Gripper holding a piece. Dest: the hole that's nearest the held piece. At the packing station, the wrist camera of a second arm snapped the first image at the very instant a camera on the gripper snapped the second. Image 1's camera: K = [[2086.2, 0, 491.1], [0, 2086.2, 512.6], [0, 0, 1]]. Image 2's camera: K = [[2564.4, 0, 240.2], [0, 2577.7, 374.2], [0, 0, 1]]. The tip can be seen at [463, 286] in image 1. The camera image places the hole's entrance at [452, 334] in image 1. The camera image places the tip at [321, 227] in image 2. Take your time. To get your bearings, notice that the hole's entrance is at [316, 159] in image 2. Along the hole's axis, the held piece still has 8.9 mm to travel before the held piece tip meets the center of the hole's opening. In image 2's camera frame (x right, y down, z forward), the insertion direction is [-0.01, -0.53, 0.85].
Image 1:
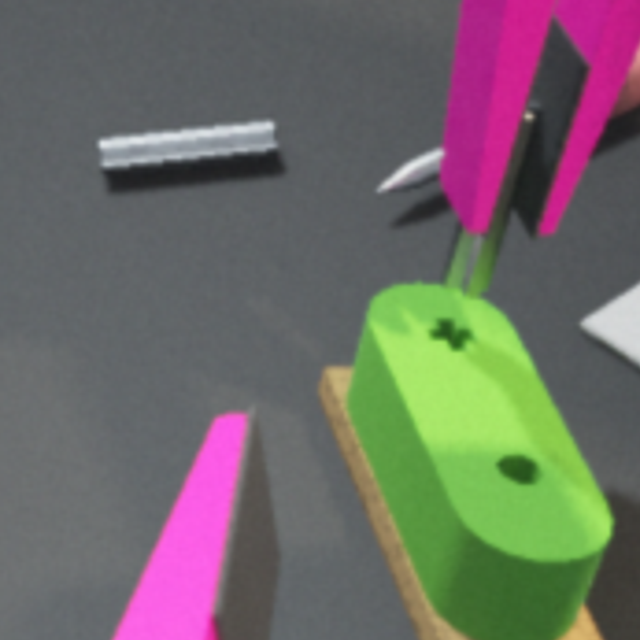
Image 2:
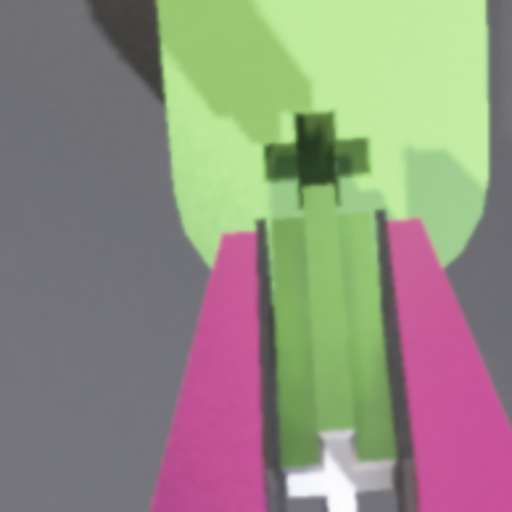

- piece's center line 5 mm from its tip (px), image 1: [471, 261]
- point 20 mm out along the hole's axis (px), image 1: [482, 233]
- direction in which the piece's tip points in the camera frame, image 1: [-0.25, 0.74, 0.62]
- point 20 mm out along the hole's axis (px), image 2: [326, 288]
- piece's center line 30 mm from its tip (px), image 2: [337, 445]
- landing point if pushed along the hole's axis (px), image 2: [317, 172]
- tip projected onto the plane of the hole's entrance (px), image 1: [450, 330]
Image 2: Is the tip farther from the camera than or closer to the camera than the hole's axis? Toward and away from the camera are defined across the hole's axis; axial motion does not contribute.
farther
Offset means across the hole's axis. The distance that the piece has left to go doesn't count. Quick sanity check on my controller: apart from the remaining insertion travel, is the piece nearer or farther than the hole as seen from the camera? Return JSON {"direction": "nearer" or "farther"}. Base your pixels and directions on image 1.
{"direction": "farther"}
